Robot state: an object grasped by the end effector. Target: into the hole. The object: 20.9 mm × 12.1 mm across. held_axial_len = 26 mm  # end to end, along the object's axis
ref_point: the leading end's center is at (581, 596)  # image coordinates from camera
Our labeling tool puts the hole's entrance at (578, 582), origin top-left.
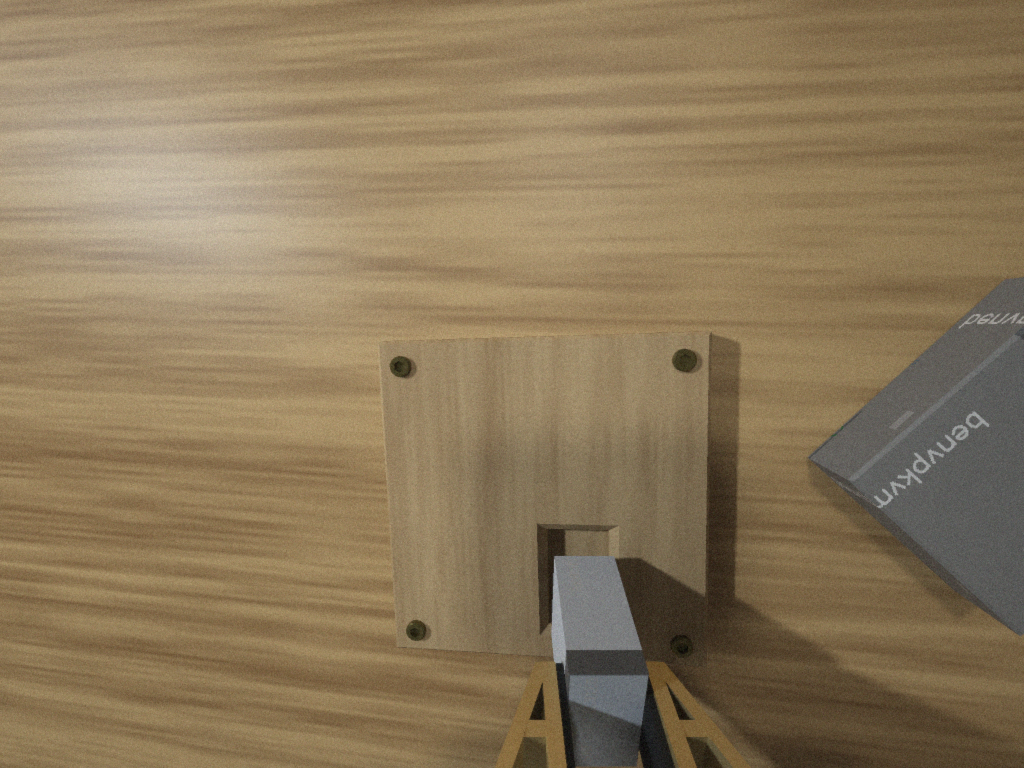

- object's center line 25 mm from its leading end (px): (603, 714)
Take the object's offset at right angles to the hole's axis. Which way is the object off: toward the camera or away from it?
Away from the camera, 1.2 mm.
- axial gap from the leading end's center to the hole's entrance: 3.3 mm
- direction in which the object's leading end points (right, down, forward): [0.00, -0.34, 0.94]
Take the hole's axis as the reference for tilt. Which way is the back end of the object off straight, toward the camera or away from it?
Away from the camera, by 13°.
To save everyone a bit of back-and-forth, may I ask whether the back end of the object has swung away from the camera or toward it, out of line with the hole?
Away
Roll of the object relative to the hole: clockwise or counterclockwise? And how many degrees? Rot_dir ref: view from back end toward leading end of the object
clockwise, 3°
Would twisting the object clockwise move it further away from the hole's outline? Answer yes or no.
Yes
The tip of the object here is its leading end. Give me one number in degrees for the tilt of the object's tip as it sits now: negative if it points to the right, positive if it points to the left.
+7°
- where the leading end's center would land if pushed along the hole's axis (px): (581, 587)
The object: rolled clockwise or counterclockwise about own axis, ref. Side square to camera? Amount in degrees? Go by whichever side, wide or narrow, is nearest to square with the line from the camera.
clockwise, 11°
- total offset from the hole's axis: 1.3 mm
